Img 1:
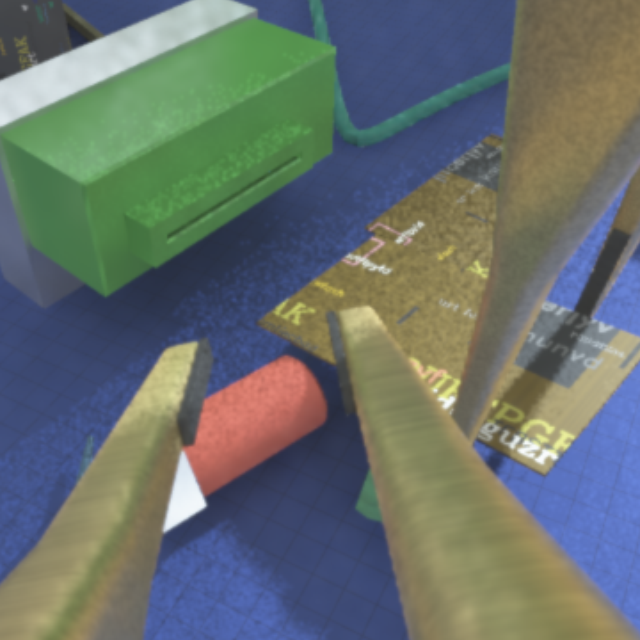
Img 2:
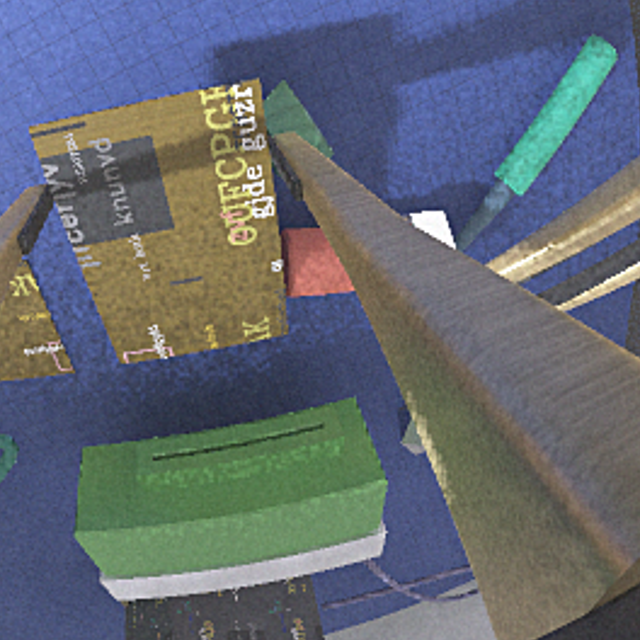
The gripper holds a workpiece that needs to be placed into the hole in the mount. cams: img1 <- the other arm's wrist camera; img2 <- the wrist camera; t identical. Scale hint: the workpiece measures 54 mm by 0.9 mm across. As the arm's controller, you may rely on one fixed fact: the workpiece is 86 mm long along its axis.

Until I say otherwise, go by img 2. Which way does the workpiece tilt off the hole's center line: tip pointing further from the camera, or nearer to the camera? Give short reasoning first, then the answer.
If it were straight, the workpiece would be seen about 46° from end-on
It's seen about 40° from end-on
Its rear end leans 46 - 40 = 6° nearer to the camera, so its tip points further from the camera
Answer: Further
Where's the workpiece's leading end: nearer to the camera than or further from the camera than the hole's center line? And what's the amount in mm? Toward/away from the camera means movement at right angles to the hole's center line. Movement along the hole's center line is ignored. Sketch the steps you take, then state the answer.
Img 2: tip at [204, 350], hole at [238, 443]
Img 1: tip at [319, 276], hole at [238, 194]
Let g be the gap along the axis, d the offset away from img 2's camera, and s the offset to the right in img 2
s ≈ -3.7 mm
In img 2 it looks 31.5 mm out along the axis: 0.58 g + 0.81 d + 0.01 s = 31.5
In img 1 it looks 10.2 mm across the axis (down is positive): 0.67 d + 0.74 s = 10.2
Solving: g = 27.4 mm, d = 19.3 mm
Answer: Further, 19.3 mm
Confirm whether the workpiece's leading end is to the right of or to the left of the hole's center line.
Left
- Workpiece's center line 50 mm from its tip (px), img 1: [467, 343]
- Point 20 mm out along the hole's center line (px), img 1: [290, 221]
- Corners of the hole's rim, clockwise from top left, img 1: [170, 234], [299, 155], [299, 159], [171, 239]
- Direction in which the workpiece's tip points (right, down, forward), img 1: [-0.72, -0.38, 0.58]
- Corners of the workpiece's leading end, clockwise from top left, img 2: [125, 361], [283, 333], [284, 335], [124, 364]
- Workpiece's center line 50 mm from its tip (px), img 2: [173, 227]
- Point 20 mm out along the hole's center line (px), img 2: [229, 406]
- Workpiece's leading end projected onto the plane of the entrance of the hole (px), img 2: [217, 403]
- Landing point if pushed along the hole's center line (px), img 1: [253, 239]
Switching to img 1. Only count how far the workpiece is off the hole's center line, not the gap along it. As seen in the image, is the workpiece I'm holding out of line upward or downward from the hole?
downward
